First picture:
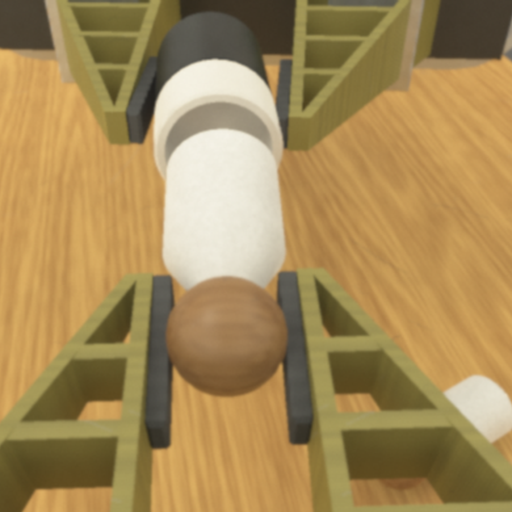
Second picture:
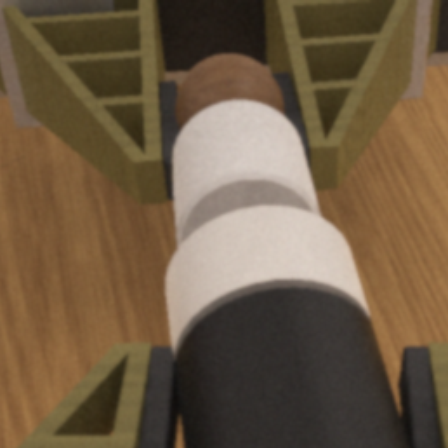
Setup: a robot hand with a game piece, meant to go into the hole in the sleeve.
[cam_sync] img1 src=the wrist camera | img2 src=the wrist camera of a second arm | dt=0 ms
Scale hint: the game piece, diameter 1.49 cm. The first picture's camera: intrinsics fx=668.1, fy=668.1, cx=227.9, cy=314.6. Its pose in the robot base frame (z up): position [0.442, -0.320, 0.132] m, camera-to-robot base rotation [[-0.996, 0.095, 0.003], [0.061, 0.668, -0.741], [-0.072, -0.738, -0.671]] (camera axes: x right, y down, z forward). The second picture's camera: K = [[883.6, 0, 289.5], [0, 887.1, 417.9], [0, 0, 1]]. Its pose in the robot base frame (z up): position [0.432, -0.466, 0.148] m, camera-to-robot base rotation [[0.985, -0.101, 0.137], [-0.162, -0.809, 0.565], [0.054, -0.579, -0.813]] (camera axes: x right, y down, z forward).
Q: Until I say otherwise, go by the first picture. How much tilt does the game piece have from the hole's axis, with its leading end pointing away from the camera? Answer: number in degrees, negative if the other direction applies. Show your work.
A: If it were straight, the game piece would be seen about 32° from end-on
It's seen about 40° from end-on
Its back end leans 40 - 32 = 8° away from the camera, so its leading end points toward the camera
Answer: -8
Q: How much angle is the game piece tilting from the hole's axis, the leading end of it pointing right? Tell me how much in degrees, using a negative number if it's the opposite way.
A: +3
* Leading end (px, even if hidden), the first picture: [221, 172]
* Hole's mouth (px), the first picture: [218, 152]
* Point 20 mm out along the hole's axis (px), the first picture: [227, 239]
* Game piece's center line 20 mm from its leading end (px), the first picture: [225, 284]
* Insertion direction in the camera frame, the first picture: [-0.06, -0.70, 0.71]
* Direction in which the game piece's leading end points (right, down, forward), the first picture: [-0.03, -0.78, 0.62]
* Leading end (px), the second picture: [250, 240]
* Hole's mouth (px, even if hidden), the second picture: [259, 278]
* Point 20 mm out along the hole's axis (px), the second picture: [233, 153]
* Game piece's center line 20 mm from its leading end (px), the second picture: [235, 143]
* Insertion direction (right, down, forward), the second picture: [0.16, 0.79, -0.60]
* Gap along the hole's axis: 5.4 mm
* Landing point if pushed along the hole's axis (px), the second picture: [258, 278]
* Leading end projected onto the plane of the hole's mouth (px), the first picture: [219, 152]
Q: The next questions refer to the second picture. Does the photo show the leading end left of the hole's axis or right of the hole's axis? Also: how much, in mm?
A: 0.1 mm left
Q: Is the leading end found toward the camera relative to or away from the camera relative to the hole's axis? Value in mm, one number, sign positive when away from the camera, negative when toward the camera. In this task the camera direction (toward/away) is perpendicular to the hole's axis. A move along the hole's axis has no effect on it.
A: -0.1
